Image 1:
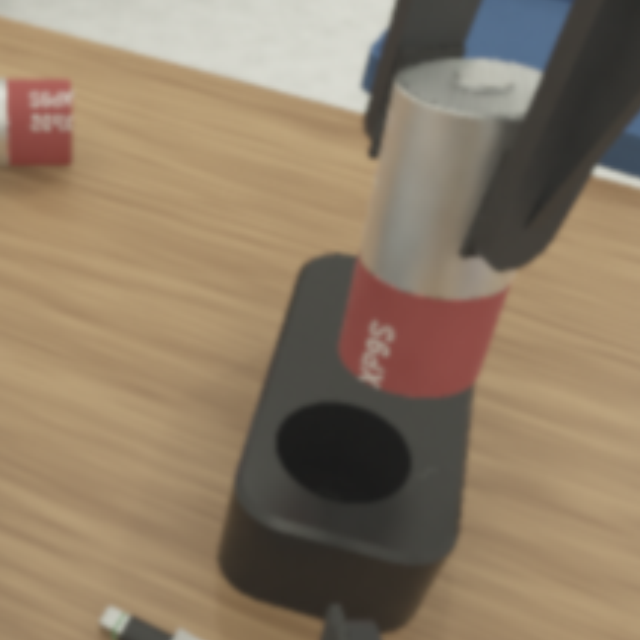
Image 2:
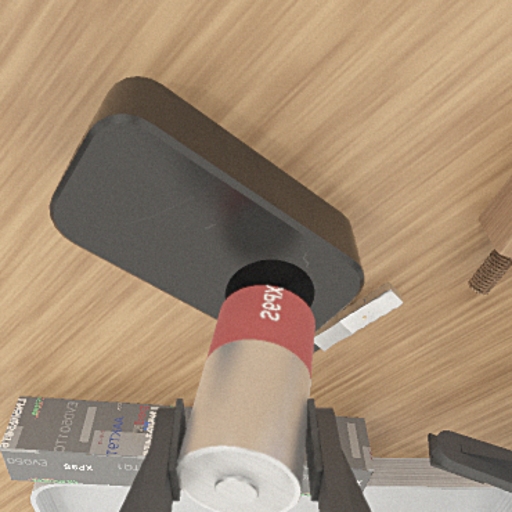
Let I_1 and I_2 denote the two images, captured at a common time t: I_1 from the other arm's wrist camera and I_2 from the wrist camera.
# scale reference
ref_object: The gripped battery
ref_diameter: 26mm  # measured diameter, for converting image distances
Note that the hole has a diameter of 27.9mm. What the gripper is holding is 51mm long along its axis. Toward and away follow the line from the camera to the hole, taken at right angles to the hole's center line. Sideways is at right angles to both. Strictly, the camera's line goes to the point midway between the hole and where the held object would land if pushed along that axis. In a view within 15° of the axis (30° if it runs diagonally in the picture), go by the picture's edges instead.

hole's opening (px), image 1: (343, 450)
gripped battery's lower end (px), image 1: (408, 357)
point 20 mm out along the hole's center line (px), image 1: (368, 380)
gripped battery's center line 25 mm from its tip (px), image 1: (442, 235)
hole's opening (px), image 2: (269, 295)
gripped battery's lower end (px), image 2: (266, 322)
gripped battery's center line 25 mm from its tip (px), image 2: (254, 392)
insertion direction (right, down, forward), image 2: [0.00, -0.69, 0.73]
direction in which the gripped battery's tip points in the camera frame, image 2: [0.15, -0.67, 0.73]
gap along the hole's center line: 21.8 mm
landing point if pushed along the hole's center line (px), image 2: (264, 272)
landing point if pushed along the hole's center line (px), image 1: (377, 434)
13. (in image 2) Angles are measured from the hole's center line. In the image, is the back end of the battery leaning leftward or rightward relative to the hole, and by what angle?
Leftward, 8°
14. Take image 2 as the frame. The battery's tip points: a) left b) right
b
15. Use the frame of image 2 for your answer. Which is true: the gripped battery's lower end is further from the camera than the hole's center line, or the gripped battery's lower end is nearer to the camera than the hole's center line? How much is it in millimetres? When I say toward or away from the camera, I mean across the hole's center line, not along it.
9.1 mm nearer
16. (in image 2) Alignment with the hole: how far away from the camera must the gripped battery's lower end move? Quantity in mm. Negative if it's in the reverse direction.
+9.1
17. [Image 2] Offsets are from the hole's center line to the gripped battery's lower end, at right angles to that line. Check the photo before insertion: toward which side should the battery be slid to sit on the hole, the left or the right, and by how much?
The right, 1.2 mm
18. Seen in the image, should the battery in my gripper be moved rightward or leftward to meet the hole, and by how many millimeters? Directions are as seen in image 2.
Rightward, 1.2 mm
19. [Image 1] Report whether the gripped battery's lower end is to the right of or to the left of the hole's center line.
right
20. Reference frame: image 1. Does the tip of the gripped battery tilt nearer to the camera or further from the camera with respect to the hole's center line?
nearer
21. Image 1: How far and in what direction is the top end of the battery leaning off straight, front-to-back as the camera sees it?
7° away from the camera
